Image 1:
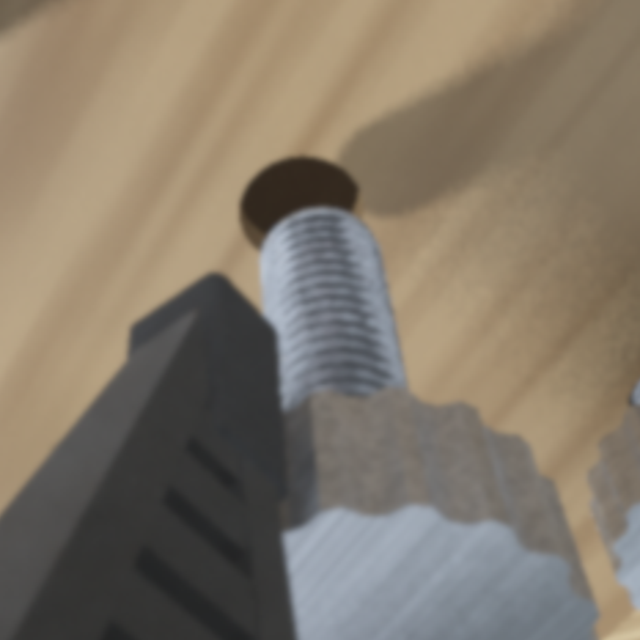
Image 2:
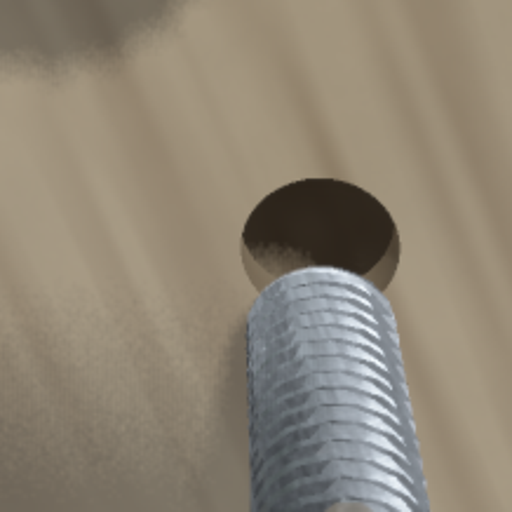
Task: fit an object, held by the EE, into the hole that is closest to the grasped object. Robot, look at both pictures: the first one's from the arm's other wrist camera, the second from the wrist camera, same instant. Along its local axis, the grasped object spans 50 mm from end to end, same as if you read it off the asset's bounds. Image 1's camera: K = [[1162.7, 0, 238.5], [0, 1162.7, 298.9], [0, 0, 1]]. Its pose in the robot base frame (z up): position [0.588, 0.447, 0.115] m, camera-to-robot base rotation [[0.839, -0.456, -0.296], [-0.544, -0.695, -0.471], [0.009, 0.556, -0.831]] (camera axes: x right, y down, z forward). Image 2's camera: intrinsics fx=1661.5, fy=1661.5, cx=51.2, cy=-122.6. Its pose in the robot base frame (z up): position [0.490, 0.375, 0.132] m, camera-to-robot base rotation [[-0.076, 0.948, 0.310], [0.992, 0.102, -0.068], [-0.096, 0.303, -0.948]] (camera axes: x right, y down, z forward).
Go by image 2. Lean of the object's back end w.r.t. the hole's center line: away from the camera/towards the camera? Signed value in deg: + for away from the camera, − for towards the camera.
0
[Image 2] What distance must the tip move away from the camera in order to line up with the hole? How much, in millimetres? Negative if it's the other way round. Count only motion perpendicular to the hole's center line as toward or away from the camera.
-1.3
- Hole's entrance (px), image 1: (301, 211)
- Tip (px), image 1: (320, 257)
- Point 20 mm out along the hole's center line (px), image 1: (312, 319)
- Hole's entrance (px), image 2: (320, 249)
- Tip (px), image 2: (320, 328)
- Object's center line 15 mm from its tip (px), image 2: (332, 449)
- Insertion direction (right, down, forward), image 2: [0.10, -0.30, 0.95]
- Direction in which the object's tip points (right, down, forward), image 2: [0.10, -0.30, 0.95]
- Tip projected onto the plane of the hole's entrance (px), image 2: (313, 263)
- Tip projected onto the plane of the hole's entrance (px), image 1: (314, 208)
